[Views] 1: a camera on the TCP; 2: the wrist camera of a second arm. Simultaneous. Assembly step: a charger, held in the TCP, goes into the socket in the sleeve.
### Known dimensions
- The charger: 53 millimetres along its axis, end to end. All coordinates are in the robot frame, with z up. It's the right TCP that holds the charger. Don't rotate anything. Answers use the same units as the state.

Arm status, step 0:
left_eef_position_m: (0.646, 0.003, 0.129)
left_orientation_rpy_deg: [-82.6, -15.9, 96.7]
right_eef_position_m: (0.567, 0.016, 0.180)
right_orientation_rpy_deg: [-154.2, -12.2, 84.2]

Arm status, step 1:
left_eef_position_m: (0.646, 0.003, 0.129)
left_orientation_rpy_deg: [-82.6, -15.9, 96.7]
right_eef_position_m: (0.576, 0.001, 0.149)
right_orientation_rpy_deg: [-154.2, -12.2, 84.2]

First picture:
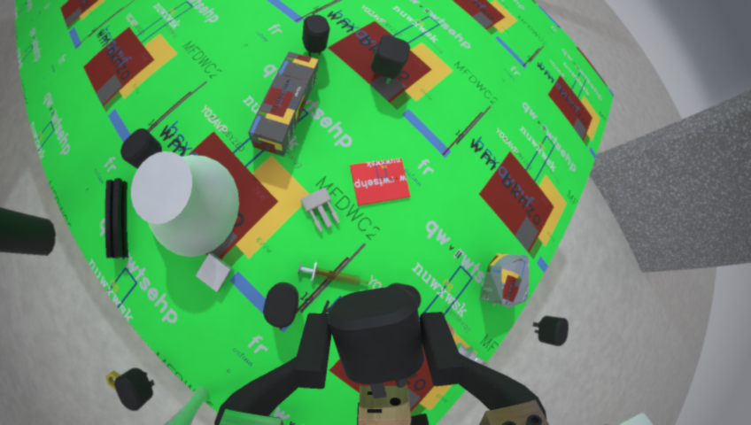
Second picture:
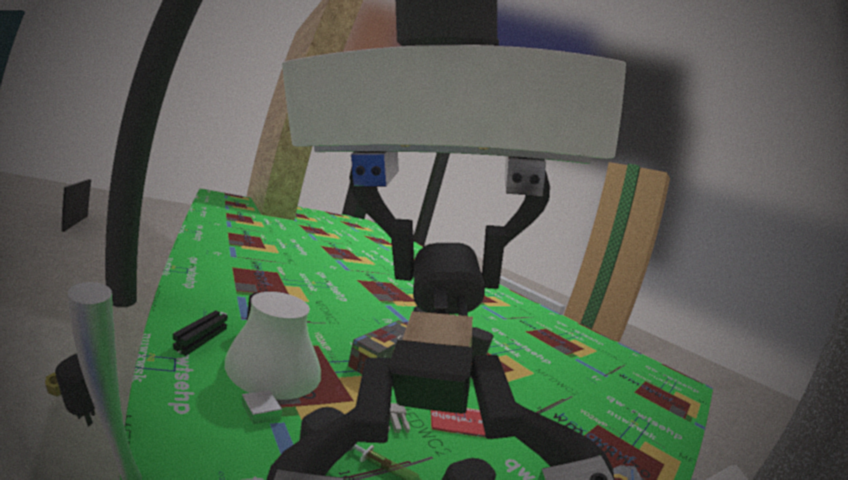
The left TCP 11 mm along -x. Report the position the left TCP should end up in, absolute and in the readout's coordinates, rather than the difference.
(0.635, 0.003, 0.129)
